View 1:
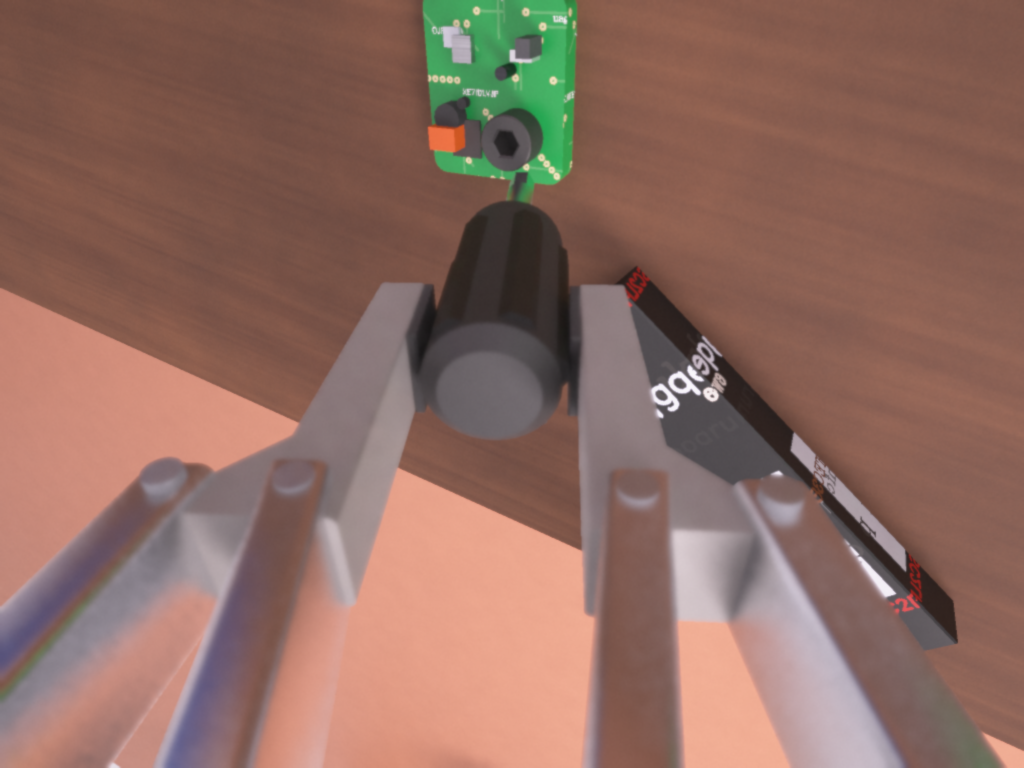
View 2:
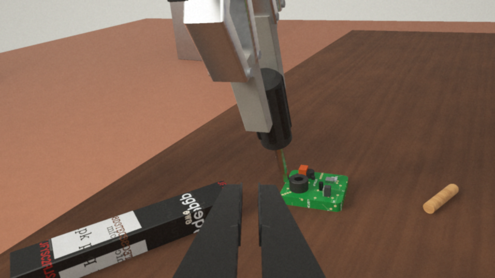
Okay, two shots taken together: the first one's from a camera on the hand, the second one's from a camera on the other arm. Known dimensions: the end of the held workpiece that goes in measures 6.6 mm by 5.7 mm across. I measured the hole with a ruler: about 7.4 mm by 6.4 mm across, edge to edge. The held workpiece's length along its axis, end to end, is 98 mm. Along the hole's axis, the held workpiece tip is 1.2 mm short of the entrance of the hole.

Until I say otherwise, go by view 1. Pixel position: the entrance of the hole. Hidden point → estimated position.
[505, 144]

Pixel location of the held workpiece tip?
[522, 182]

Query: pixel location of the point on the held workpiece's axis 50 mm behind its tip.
[510, 260]

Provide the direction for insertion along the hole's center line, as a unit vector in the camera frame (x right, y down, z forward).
[0.41, -0.52, 0.75]

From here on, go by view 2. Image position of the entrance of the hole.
[298, 178]

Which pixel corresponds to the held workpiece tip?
[285, 179]

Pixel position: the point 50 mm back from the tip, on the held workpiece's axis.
[275, 133]

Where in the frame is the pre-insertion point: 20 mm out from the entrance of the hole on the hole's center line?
[298, 155]

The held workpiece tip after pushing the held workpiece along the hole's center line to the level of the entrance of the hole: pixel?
[285, 180]

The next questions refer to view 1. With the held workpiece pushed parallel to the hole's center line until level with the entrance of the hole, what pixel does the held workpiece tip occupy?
[523, 180]

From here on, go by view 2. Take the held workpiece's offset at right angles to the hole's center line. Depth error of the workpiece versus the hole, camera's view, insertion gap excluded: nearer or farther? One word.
nearer

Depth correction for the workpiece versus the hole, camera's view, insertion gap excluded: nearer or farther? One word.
farther

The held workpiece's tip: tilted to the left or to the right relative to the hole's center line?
Right

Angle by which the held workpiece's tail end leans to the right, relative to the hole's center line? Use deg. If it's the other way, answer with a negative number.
-6

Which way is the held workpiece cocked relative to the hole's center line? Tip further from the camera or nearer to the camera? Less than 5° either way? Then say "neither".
Further

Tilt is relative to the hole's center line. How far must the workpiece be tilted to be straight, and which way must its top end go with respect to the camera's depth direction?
20 degrees, top end away from the camera
